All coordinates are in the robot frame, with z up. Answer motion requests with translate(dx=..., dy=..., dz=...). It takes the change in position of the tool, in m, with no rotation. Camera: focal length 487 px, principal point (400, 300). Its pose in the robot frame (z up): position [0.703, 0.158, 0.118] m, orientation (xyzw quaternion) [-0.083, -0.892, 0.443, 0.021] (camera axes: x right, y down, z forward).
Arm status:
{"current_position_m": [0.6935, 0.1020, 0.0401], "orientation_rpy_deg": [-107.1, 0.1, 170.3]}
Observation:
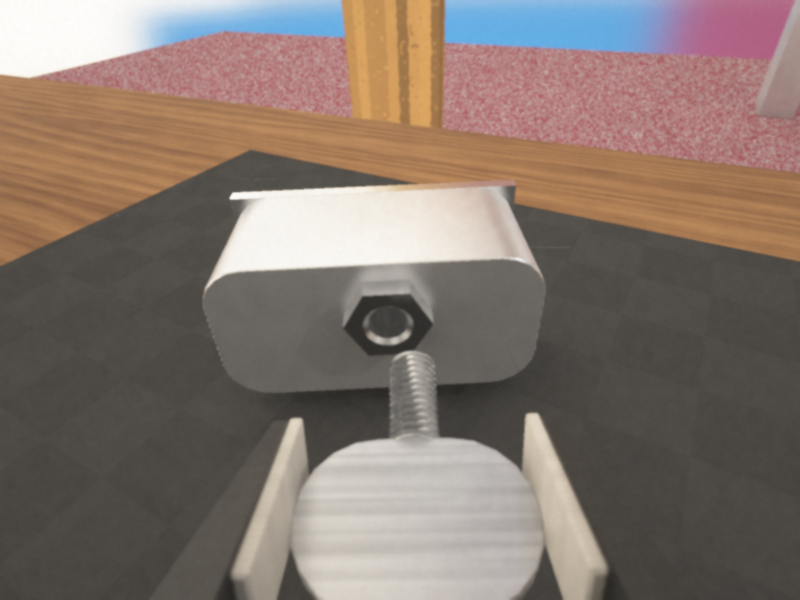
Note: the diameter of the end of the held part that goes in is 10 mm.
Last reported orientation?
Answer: [-107.1, 0.1, 170.3]
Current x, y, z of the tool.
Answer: [0.6935, 0.1020, 0.0401]
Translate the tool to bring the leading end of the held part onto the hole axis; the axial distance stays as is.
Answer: translate(dx=0.0052, dy=-0.0007, dz=-0.0031)
